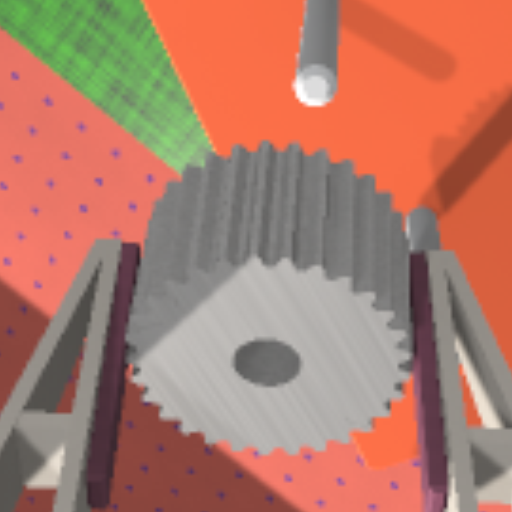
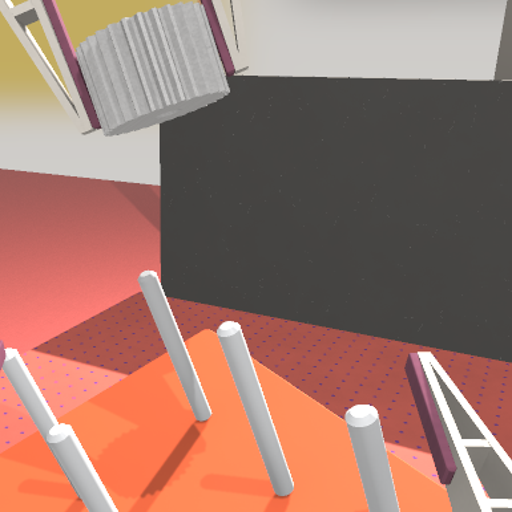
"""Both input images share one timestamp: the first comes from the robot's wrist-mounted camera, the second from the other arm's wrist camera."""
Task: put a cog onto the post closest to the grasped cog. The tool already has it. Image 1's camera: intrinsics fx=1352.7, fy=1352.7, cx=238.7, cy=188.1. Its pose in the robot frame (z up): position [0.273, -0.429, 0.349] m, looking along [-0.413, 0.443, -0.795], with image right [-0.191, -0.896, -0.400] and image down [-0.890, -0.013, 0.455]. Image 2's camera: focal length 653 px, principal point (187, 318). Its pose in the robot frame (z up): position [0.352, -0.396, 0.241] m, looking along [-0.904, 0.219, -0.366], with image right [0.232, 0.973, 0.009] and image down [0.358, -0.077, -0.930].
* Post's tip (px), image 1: (315, 88)
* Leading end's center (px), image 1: (277, 244)
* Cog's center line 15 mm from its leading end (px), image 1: (269, 341)
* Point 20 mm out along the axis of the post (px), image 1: (312, 128)
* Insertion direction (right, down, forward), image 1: [0.08, -0.35, 0.93]
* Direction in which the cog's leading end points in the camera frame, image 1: [0.08, -0.64, 0.77]
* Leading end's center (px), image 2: (167, 114)
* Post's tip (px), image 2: (226, 325)
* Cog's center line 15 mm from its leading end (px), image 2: (144, 45)
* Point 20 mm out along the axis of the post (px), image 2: (203, 260)
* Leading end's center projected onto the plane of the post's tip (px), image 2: (236, 317)
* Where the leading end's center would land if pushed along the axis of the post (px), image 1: (295, 101)
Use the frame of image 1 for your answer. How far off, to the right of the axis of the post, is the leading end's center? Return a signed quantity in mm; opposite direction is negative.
-2.7
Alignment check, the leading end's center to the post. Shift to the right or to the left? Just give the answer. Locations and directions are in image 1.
Right
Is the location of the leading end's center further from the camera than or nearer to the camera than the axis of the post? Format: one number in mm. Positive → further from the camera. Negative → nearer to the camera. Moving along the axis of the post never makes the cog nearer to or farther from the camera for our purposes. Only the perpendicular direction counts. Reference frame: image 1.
2.4
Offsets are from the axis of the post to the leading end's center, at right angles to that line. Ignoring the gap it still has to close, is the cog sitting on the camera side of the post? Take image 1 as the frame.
No
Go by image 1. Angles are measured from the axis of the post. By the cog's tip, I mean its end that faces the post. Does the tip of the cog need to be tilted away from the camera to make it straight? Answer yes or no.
yes
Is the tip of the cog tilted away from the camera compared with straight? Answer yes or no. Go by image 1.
no
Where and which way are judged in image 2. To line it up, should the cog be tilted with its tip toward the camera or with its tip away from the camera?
Tilt it 19° with its tip away from the camera.
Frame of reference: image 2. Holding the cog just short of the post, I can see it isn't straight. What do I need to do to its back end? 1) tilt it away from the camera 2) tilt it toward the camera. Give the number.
2
